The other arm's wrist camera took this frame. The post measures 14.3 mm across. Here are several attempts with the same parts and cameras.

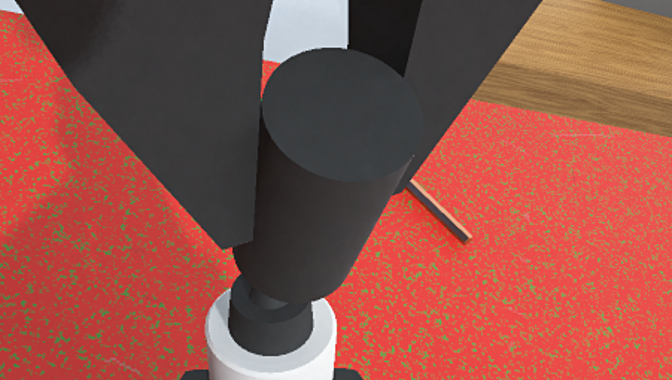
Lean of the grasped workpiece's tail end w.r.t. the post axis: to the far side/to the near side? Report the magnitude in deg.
near side, 19.0°

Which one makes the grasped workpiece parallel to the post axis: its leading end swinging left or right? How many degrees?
right, 8.8°

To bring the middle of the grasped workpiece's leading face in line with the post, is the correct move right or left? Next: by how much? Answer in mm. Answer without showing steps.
left, 3.2 mm

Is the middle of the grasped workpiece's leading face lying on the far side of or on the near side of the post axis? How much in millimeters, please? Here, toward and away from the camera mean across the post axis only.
near side, 7.5 mm
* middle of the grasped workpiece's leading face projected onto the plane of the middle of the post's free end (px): (291, 307)

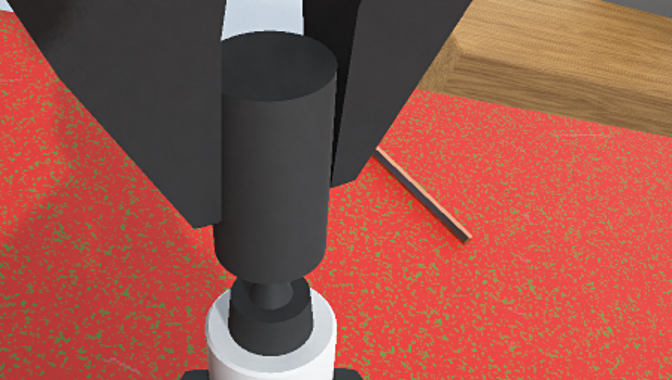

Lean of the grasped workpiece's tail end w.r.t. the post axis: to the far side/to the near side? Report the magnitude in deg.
0.0°

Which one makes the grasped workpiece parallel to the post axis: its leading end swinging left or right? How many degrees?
0.0°

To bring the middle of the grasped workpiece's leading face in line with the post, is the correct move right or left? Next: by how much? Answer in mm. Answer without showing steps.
0.0 mm

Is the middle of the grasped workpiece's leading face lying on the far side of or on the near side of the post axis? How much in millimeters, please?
0.0 mm
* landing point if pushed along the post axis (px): (270, 271)

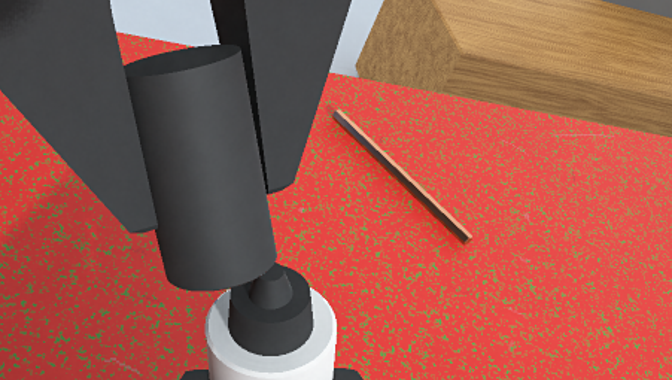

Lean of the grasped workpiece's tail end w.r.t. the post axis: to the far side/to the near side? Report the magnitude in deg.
far side, 19.5°

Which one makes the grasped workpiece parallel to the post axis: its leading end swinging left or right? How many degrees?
left, 8.0°

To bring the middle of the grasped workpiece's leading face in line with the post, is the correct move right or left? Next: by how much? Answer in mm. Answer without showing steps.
right, 7.3 mm

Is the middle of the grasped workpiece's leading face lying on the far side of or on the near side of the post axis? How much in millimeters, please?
near side, 2.5 mm
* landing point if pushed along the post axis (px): (223, 285)

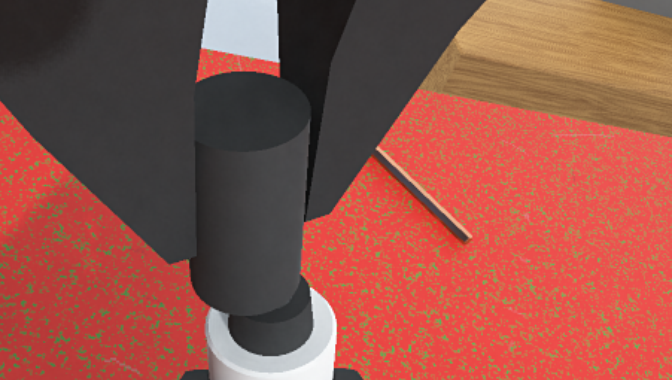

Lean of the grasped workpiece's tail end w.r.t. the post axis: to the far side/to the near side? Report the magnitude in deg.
near side, 2.4°

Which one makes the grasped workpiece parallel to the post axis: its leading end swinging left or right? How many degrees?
right, 1.1°

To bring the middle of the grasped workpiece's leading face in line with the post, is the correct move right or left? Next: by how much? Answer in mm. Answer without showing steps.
right, 3.8 mm

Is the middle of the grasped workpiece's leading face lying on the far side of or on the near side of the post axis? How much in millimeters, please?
near side, 1.6 mm
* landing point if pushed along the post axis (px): (245, 279)

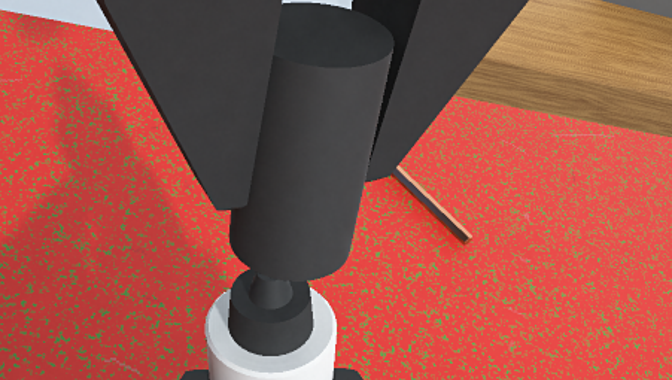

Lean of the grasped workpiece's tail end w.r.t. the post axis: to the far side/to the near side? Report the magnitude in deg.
far side, 3.7°

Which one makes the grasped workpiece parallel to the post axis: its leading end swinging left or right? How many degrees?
right, 5.7°

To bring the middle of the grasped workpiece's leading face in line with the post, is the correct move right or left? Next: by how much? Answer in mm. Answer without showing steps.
left, 2.8 mm

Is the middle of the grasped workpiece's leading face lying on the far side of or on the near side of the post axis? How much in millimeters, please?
near side, 6.4 mm
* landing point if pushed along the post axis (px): (288, 301)

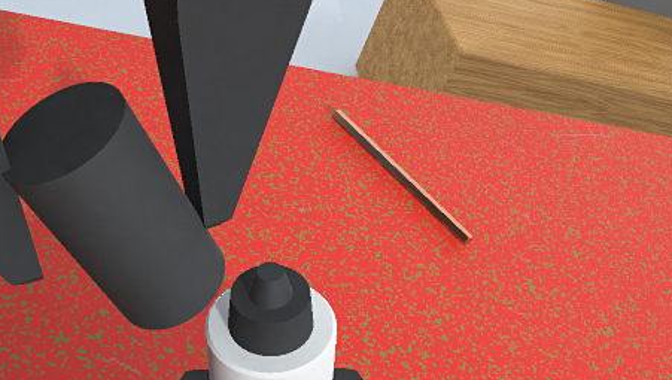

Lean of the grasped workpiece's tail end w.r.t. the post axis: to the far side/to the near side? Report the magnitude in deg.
near side, 4.4°

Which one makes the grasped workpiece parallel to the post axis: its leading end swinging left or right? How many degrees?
left, 19.8°

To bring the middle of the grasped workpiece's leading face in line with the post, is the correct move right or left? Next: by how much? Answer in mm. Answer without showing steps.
right, 14.8 mm

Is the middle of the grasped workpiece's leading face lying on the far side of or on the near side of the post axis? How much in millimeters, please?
near side, 5.3 mm
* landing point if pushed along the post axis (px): (175, 303)

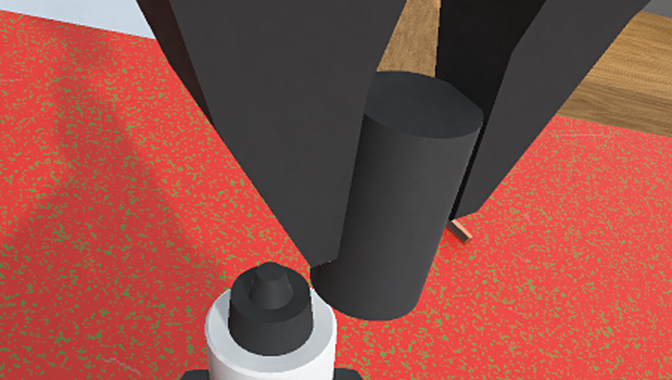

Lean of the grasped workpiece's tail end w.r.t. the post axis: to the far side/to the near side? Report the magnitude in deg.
far side, 4.8°

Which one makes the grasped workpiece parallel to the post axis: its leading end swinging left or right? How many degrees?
right, 7.7°

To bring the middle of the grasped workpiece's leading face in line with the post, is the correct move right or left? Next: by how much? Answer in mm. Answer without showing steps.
left, 14.4 mm

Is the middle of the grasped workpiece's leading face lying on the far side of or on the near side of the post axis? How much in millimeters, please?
near side, 2.7 mm
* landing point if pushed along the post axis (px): (363, 289)

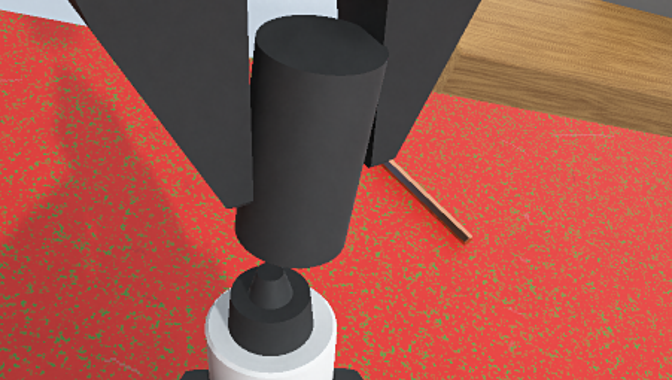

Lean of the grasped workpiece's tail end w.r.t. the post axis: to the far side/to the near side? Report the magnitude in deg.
far side, 3.6°

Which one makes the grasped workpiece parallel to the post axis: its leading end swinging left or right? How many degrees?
right, 6.9°

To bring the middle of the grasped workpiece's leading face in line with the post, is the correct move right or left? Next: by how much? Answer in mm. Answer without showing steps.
left, 3.0 mm

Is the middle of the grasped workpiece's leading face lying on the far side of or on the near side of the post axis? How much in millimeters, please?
far side, 1.6 mm
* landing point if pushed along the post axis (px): (289, 264)
